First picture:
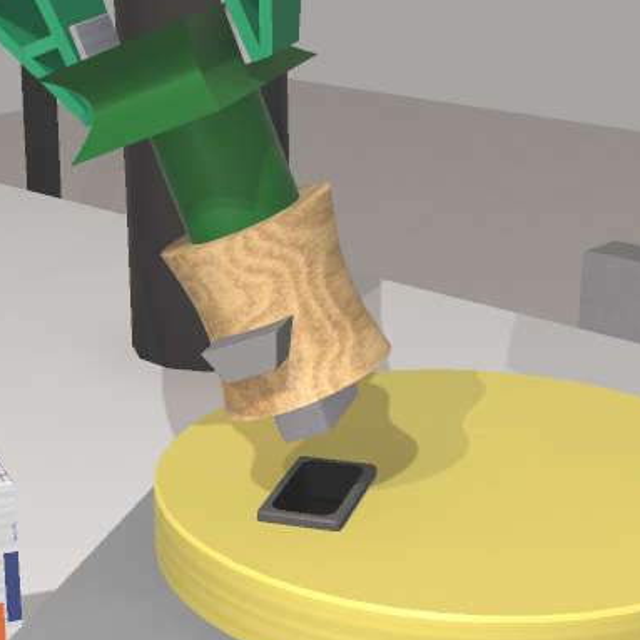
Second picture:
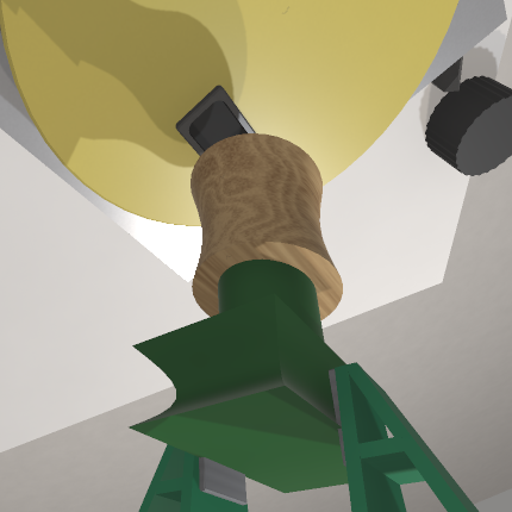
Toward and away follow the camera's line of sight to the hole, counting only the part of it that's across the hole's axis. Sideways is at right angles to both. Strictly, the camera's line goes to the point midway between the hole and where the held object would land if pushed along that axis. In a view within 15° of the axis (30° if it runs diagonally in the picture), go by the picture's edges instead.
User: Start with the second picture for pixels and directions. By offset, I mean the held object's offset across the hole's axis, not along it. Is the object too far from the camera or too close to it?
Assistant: Too far from the camera, by 2 mm.
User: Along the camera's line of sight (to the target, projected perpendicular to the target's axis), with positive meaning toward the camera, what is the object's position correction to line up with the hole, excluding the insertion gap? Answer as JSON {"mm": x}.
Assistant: {"mm": 2}
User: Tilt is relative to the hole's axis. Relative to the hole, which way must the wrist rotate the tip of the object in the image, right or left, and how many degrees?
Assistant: Left, 22.0 degrees
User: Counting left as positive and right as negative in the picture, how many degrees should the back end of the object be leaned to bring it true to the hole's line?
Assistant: -22.0°
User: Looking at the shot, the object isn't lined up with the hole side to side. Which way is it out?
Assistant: Right
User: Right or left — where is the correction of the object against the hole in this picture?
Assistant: Left
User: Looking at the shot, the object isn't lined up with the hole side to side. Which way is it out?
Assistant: Right
